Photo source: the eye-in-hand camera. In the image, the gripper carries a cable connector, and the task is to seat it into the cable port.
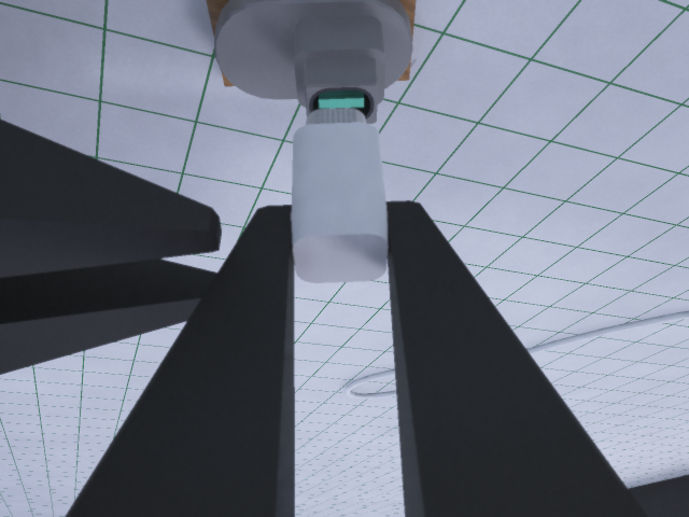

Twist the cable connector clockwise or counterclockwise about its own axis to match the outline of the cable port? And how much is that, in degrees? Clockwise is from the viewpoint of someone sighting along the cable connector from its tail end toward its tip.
0 deg
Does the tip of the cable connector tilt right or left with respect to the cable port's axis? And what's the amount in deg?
0 deg
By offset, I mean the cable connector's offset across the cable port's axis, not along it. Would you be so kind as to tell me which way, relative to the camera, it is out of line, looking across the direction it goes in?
Toward the camera
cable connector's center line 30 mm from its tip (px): [340, 257]
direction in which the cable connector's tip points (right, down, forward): [-0.03, -0.81, 0.58]
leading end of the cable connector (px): [335, 122]
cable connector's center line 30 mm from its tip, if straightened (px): [340, 257]
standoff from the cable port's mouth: 7.7 mm
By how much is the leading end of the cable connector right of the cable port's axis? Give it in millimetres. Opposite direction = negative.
-1.2
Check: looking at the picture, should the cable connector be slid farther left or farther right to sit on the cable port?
Farther right
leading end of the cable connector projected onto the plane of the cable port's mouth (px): [334, 94]
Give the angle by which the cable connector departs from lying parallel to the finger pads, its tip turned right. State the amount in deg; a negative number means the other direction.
0
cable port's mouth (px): [341, 106]
